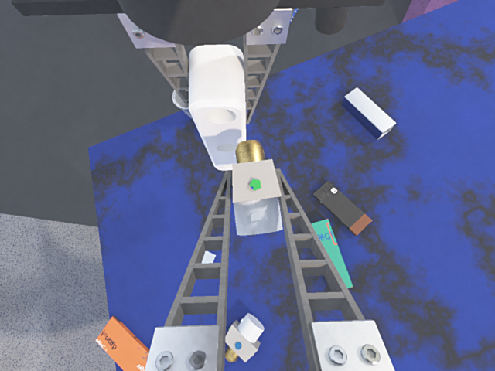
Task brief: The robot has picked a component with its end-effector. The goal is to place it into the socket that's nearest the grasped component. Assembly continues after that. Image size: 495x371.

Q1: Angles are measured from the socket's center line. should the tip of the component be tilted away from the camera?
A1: yes
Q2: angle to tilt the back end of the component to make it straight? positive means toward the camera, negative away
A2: +7°
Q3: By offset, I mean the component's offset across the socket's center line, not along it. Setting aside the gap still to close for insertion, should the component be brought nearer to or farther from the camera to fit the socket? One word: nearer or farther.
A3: nearer
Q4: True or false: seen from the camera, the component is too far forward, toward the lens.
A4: False
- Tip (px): [248, 143]
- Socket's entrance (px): [220, 116]
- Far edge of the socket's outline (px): [221, 123]
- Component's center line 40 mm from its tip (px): [258, 220]
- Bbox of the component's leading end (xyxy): [237, 139, 258, 146]
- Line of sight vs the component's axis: 75°
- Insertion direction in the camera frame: [-0.04, -0.98, 0.21]
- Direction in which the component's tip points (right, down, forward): [-0.13, -0.99, 0.09]
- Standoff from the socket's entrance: 13.2 mm
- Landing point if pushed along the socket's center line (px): [247, 119]
